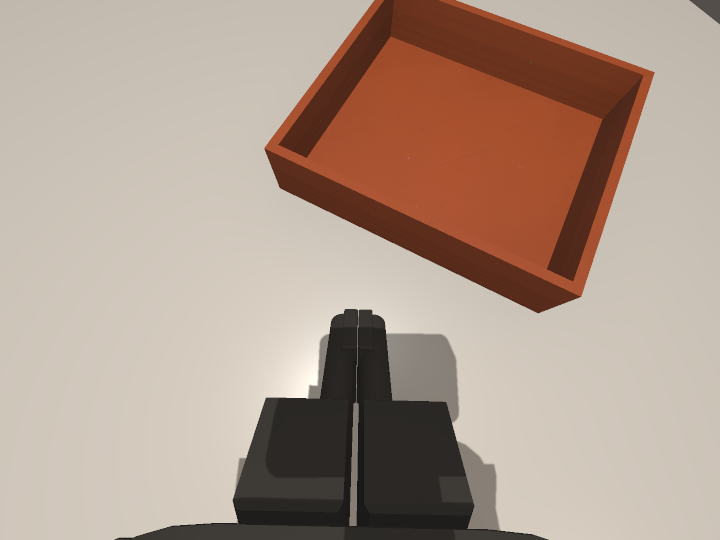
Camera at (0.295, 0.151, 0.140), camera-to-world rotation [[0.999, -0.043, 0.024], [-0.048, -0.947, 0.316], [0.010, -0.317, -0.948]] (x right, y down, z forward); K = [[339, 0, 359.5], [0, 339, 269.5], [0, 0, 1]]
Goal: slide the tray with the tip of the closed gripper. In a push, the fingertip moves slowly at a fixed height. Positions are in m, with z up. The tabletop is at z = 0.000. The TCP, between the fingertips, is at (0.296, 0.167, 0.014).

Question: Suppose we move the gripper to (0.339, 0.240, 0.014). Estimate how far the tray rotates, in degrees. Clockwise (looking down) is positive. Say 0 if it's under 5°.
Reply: 0
